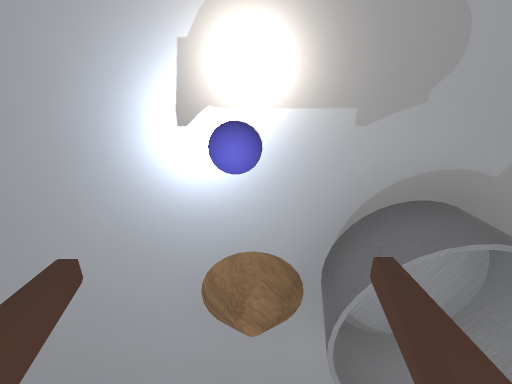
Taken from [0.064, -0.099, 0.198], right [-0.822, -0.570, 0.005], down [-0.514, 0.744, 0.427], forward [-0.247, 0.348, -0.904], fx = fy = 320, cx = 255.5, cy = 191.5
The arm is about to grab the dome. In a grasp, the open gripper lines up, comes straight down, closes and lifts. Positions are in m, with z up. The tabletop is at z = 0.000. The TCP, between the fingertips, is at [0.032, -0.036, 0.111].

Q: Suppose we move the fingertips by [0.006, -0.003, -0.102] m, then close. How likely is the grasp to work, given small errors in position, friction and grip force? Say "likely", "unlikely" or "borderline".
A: borderline

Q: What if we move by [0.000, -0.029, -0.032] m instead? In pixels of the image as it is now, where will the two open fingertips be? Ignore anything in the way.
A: [148, 169] and [396, 168]

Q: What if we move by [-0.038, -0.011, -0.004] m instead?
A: [196, 289] and [464, 287]

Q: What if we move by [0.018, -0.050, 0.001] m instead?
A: [83, 117] and [451, 115]

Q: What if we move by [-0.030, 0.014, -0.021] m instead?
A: [157, 289] and [383, 288]

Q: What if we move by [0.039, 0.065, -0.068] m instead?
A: [30, 236] and [204, 235]

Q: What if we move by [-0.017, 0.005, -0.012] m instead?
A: [132, 276] and [384, 274]

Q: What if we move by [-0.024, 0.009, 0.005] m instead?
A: [129, 325] and [409, 323]
